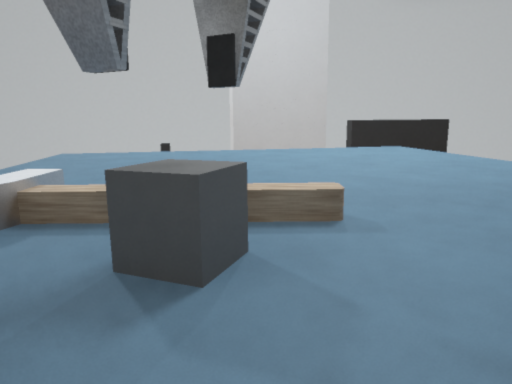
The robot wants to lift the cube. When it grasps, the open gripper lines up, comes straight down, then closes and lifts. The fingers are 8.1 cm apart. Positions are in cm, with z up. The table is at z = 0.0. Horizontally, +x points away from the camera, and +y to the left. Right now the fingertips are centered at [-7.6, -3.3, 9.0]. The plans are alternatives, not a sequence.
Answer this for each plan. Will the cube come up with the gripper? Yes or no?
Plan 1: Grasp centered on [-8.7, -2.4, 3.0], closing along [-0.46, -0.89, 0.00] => Yes
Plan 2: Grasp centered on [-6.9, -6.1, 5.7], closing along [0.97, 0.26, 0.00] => No
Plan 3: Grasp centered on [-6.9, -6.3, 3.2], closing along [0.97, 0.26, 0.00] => No
